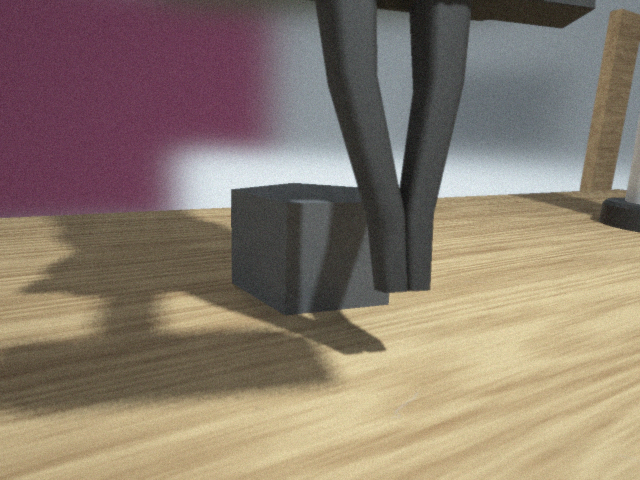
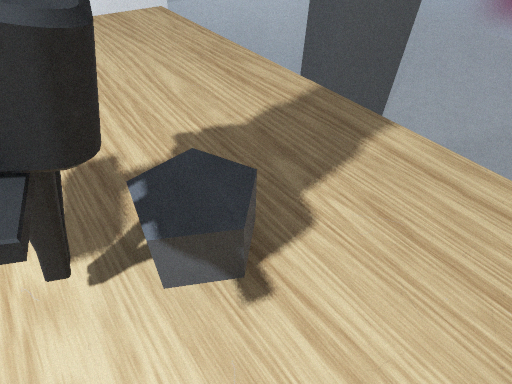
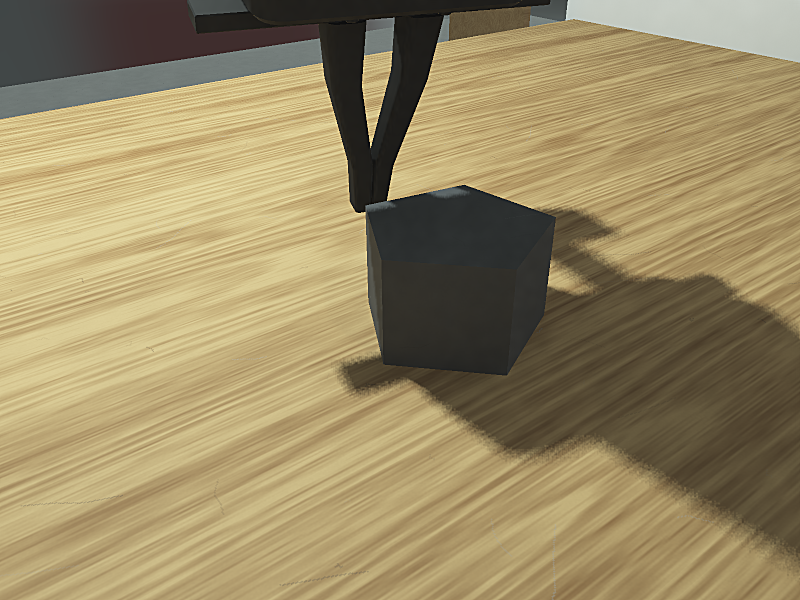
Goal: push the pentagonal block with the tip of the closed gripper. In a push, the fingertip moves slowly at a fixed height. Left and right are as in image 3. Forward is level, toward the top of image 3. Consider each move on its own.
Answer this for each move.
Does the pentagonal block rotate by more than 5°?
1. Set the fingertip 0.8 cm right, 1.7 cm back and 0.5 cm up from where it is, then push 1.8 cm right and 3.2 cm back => No
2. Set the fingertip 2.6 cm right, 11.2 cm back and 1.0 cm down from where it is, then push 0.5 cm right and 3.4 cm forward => No
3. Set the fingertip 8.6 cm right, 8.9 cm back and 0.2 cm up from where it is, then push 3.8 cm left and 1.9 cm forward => No
